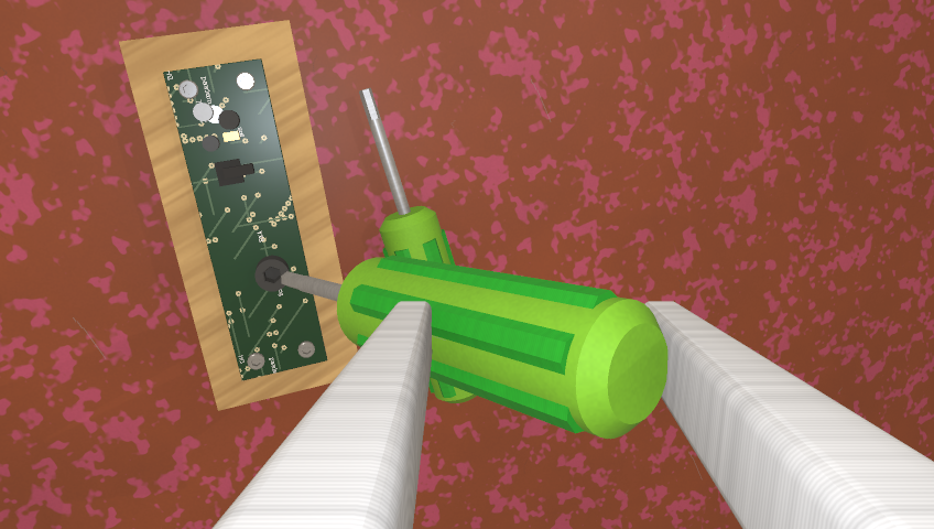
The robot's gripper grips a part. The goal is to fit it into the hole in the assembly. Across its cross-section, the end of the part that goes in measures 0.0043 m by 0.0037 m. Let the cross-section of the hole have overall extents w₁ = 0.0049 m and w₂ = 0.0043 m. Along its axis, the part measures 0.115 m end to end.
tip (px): (287, 278)
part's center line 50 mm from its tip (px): (387, 305)
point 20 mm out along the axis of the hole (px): (270, 292)
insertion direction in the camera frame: [-0.26, -0.20, 0.95]
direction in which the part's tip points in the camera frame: [-0.64, -0.10, 0.76]
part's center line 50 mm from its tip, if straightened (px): (287, 335)
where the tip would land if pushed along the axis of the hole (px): (287, 269)
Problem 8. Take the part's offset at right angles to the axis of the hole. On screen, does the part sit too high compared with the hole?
Yes
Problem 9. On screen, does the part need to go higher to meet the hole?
No
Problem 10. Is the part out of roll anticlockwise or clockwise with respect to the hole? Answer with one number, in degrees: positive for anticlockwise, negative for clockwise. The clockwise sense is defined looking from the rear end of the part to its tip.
-8.7
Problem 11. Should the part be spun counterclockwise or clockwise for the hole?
Counterclockwise
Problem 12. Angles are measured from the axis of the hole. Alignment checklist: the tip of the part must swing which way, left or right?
right
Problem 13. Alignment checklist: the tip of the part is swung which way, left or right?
left
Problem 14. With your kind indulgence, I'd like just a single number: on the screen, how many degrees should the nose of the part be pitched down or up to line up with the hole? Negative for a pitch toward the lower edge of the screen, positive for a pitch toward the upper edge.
+3.7°
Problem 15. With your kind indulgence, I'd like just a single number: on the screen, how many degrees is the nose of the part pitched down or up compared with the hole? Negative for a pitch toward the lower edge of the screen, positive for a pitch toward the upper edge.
-3.7°
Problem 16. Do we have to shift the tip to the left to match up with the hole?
yes
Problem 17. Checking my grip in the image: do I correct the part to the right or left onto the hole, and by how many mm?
Left, 4.3 mm
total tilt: 25.3°
